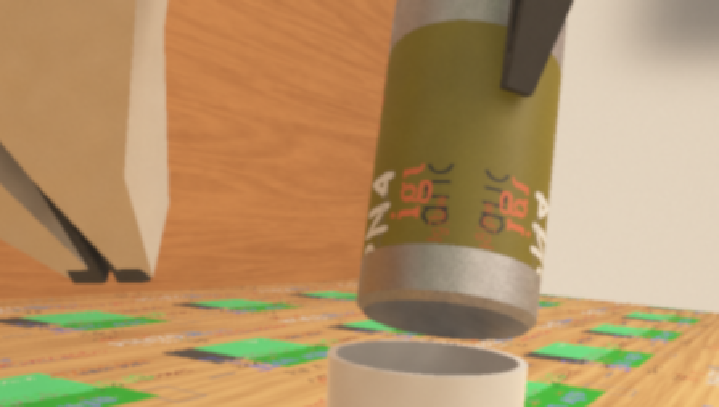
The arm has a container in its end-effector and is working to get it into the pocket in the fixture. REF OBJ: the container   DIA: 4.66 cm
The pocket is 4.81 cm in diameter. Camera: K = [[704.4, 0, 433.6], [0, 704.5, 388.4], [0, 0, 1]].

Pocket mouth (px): (427, 356)
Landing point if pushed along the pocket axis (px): (442, 358)
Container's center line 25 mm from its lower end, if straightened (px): (452, 222)
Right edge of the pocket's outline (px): (518, 362)
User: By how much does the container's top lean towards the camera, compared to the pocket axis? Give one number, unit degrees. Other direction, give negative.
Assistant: -20
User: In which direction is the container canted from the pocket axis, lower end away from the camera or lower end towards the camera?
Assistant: Towards
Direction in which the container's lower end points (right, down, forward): [-0.12, 0.99, -0.12]
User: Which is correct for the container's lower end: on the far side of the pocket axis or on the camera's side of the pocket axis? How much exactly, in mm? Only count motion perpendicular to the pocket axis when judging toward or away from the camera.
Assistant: Unclear from this view: probably between 11.0 mm to the camera's side and 0.0 mm. A closer look or another angle would help.
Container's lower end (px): (445, 322)
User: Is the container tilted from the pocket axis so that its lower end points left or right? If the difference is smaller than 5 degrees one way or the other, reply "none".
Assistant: none
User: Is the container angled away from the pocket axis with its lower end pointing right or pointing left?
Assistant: Left
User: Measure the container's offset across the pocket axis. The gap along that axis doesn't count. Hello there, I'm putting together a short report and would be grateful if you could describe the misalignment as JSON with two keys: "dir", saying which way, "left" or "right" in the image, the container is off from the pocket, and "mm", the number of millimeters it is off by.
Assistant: {"dir": "right", "mm": 3.9}
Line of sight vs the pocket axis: 80 degrees
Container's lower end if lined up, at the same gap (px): (430, 320)
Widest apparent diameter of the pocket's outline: 184 px
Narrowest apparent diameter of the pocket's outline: 33 px
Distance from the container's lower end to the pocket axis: 4.4 mm
